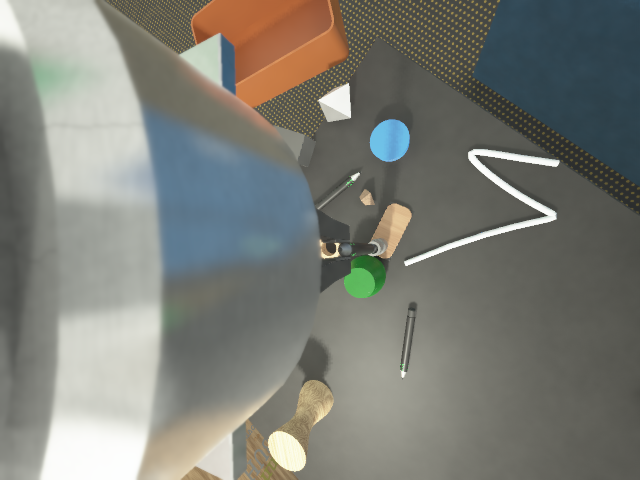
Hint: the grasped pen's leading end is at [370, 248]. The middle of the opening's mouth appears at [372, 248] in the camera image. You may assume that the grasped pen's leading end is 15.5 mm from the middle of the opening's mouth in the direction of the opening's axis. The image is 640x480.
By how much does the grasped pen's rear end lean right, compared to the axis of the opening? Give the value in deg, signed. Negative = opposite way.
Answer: -3
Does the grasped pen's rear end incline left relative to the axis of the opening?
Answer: yes
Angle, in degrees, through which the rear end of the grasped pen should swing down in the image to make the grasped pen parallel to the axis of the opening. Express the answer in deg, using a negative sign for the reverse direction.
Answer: +3
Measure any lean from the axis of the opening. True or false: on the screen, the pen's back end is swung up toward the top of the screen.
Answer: True
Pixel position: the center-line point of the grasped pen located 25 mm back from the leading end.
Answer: [365, 248]
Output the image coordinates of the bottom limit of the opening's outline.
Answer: [372, 253]
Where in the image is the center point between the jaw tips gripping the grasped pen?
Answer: [343, 249]
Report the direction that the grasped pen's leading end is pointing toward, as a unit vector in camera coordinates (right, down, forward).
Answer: [0.38, 0.00, 0.92]
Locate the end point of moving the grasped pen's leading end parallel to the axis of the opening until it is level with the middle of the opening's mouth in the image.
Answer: [372, 247]
